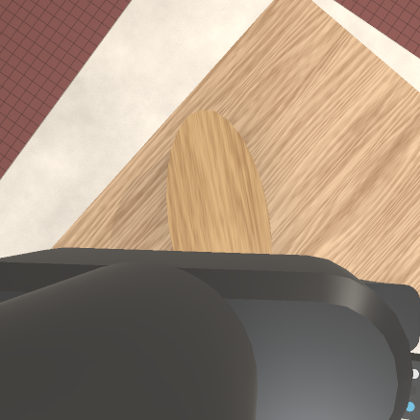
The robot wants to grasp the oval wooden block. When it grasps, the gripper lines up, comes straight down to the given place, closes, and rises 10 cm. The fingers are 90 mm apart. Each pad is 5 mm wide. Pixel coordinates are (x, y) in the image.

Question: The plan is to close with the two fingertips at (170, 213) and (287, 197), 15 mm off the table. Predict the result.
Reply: It's held firmly, and lifts cleanly.
